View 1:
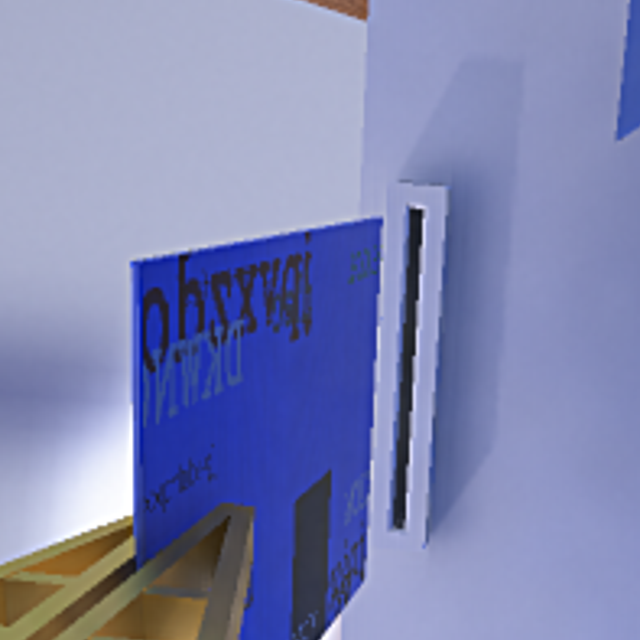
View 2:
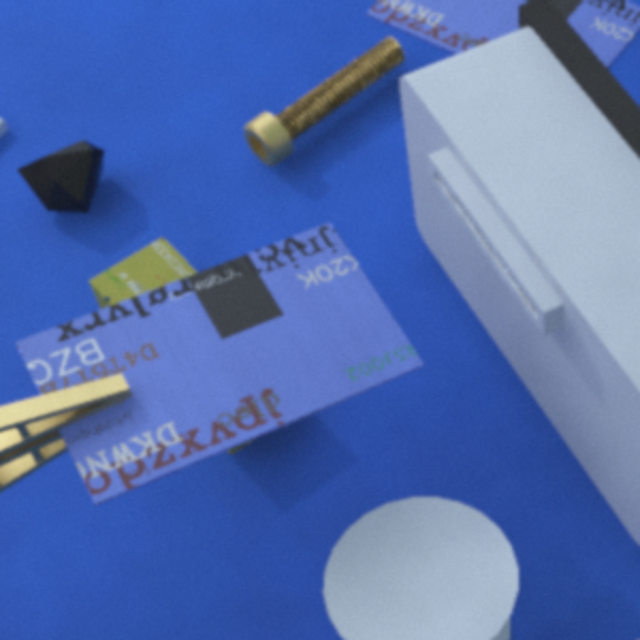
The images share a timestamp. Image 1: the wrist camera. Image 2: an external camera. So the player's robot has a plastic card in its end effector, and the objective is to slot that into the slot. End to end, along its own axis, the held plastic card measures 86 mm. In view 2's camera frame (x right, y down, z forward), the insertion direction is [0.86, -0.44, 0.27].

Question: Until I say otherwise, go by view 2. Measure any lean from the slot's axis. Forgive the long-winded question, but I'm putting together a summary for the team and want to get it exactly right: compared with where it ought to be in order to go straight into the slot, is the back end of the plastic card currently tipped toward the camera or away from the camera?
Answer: Toward

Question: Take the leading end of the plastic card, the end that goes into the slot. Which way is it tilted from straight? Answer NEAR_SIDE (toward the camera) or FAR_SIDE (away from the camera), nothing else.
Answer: FAR_SIDE

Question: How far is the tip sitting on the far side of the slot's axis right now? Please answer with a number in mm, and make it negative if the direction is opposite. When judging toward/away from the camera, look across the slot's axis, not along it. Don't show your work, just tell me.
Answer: -0.5

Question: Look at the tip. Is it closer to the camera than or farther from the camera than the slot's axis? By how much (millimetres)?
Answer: 0.5 mm closer
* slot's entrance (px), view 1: (406, 375)
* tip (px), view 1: (371, 406)
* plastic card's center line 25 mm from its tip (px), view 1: (327, 441)
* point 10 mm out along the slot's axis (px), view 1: (397, 384)
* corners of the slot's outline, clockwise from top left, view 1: (409, 208), (423, 209), (404, 529), (391, 528)
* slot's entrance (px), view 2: (484, 243)
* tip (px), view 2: (376, 292)
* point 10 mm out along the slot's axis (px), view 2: (451, 258)
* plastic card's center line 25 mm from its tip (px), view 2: (287, 327)
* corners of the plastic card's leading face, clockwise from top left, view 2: (332, 225), (421, 360), (421, 362), (333, 227)
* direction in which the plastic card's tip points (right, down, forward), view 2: [0.86, -0.41, 0.31]
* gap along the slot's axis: 32.3 mm
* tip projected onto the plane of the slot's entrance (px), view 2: (485, 243)
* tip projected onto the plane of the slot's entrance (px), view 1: (405, 372)
